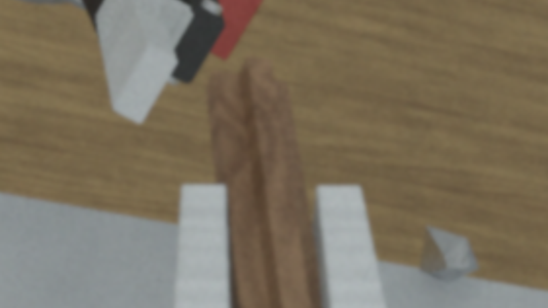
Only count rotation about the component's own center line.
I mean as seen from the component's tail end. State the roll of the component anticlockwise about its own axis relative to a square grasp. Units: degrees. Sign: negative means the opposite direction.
-16

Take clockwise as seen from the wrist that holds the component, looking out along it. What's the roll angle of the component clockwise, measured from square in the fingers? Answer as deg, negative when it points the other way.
16

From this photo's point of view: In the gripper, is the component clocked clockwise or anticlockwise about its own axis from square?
clockwise
